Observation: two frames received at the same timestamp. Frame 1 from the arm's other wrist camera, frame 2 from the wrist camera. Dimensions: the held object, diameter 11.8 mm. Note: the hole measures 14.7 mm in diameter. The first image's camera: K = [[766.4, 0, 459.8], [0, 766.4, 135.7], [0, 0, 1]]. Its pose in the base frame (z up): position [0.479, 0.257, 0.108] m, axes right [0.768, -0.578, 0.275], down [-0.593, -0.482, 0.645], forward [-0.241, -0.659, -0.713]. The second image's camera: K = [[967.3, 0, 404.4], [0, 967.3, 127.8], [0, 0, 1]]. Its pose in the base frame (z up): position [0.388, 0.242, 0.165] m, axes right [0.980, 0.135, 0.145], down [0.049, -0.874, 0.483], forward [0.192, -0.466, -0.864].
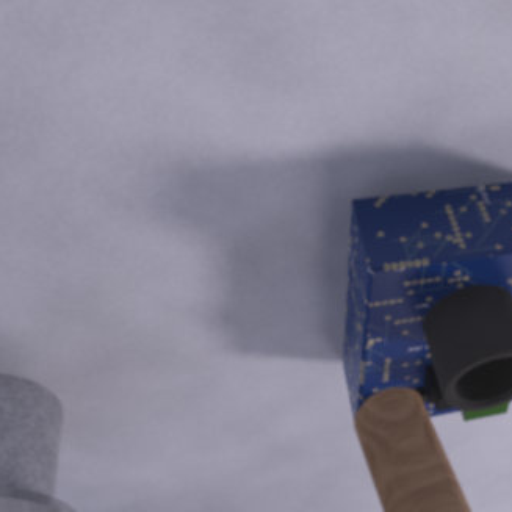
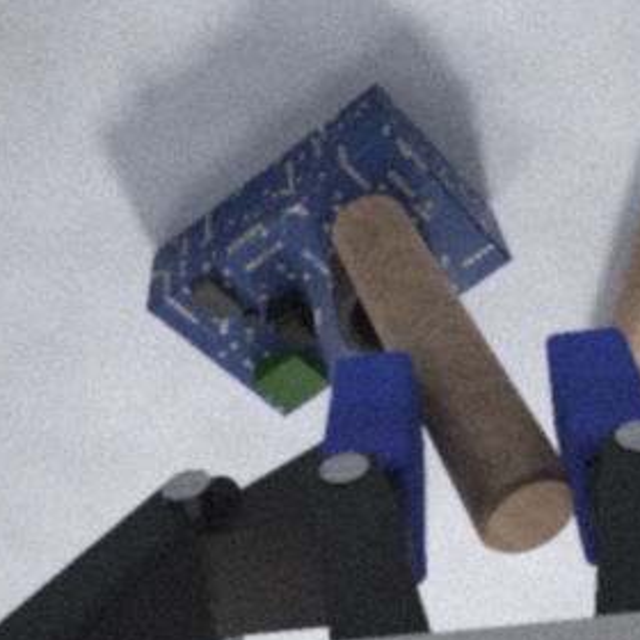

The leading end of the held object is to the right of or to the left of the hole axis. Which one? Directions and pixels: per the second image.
left
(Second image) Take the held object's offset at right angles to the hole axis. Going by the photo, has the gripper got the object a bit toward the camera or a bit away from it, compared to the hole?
A bit toward the camera, 26 mm.
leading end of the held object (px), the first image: (386, 409)
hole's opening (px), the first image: (492, 382)
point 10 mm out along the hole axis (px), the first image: (509, 430)
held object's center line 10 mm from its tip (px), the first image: (406, 459)
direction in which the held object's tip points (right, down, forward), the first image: [-0.39, -0.50, 0.77]
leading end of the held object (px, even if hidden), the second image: (368, 225)
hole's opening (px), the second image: (393, 318)
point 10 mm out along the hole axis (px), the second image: (401, 358)
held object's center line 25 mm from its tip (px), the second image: (424, 325)
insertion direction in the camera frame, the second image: [-0.15, -0.48, 0.86]
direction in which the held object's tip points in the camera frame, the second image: [-0.33, -0.44, 0.83]
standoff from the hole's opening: 8 mm
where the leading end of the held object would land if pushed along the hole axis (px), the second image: (362, 197)
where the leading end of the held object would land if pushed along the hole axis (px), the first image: (377, 368)
